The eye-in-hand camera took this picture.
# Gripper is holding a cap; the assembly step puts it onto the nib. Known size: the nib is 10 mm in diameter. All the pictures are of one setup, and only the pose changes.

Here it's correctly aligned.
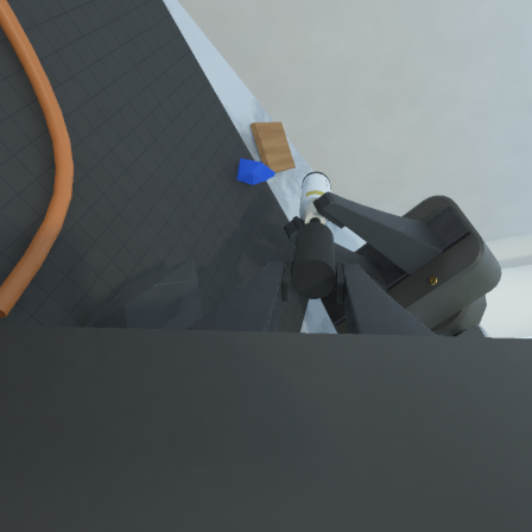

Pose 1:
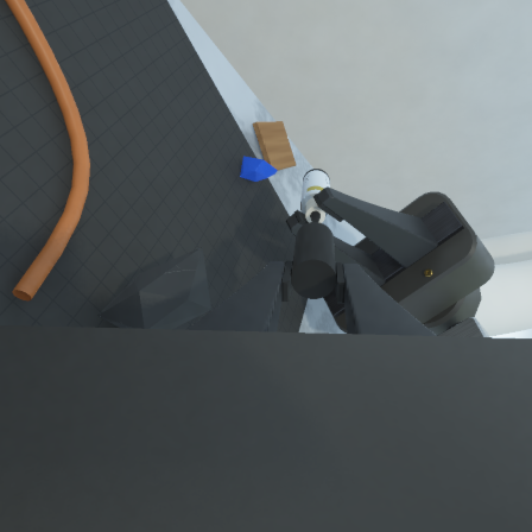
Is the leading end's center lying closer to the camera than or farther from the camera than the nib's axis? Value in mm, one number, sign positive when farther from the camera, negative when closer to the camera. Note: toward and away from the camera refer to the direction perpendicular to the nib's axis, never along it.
-2

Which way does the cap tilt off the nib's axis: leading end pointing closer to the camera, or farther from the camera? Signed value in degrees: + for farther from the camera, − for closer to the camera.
0
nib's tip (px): (315, 222)

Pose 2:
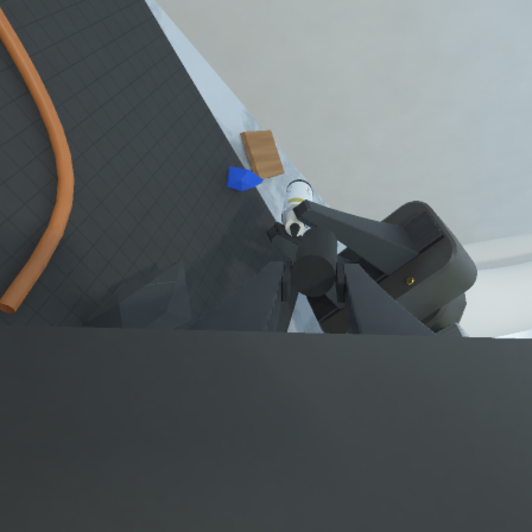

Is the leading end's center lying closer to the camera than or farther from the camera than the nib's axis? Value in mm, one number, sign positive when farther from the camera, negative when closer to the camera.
-8

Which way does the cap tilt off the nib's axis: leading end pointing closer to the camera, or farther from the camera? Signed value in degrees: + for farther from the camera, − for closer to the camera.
6
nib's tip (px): (294, 234)

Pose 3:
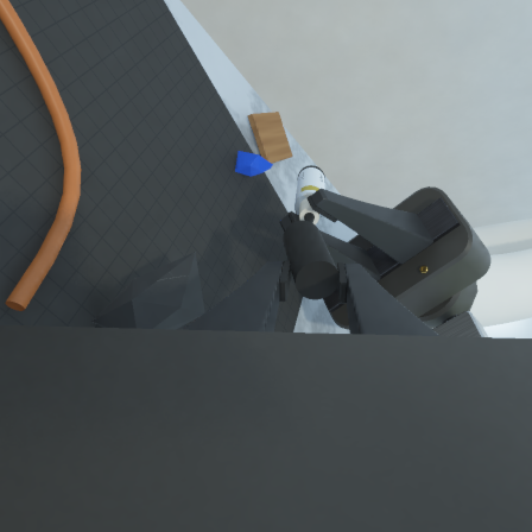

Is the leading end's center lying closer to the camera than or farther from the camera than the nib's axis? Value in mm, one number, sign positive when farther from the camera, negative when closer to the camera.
-4

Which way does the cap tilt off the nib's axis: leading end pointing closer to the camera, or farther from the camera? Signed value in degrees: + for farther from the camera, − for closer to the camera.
1
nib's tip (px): (308, 224)

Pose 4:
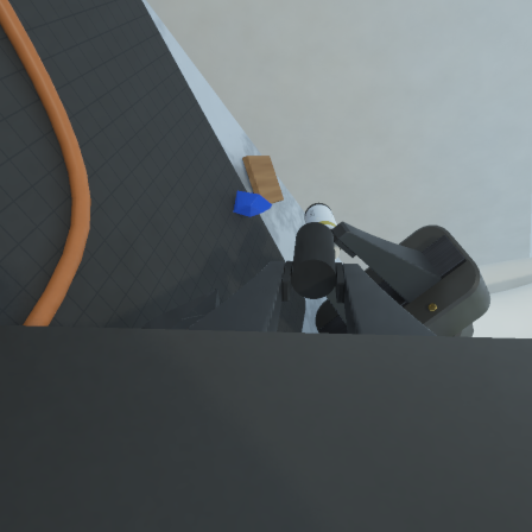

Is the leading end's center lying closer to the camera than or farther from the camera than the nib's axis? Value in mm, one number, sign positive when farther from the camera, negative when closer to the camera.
-12

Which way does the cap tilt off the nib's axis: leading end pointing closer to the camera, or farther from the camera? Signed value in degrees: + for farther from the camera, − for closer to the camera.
-3
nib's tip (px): (331, 258)

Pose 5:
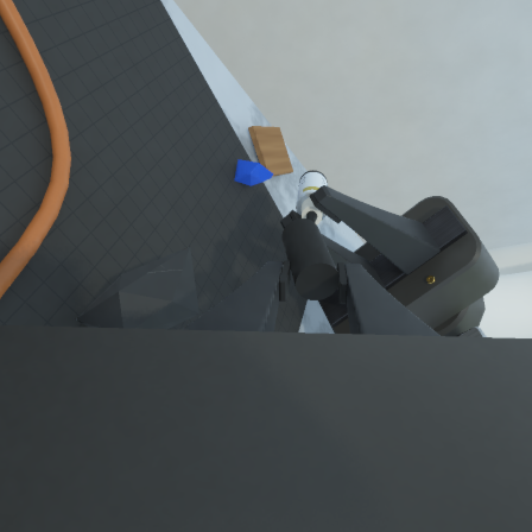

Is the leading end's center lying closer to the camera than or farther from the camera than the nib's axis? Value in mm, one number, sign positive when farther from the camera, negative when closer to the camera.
1

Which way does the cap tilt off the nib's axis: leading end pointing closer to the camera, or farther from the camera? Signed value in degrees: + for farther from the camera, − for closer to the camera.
-6
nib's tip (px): (311, 222)

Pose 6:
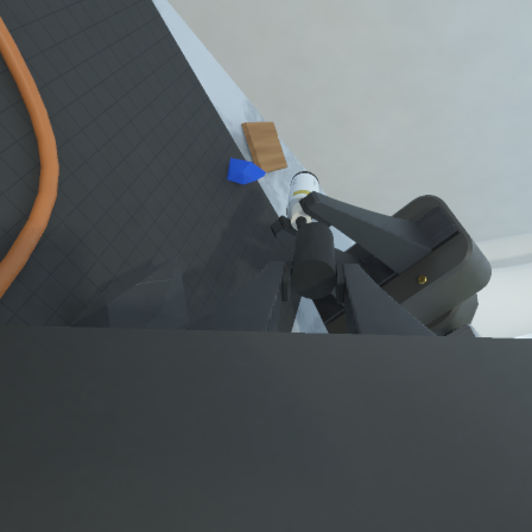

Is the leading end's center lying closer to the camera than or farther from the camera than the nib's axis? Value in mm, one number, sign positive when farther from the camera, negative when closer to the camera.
-1

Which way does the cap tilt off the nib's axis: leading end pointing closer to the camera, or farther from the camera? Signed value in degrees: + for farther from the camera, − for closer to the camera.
0
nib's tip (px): (300, 228)

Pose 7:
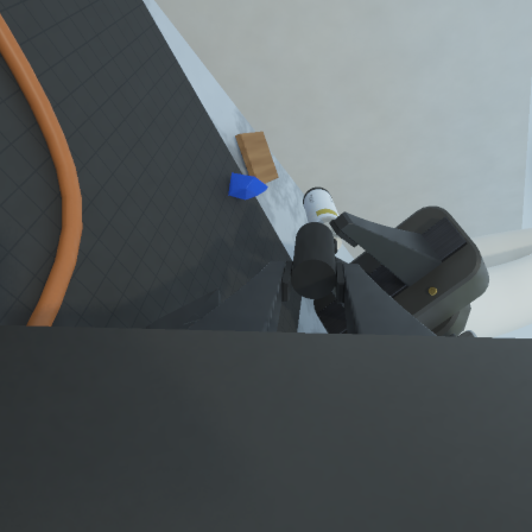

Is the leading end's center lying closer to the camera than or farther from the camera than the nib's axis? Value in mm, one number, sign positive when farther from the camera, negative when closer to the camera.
-8

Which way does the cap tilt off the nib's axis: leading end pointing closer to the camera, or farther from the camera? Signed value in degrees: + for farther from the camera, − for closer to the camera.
2
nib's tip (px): (334, 251)
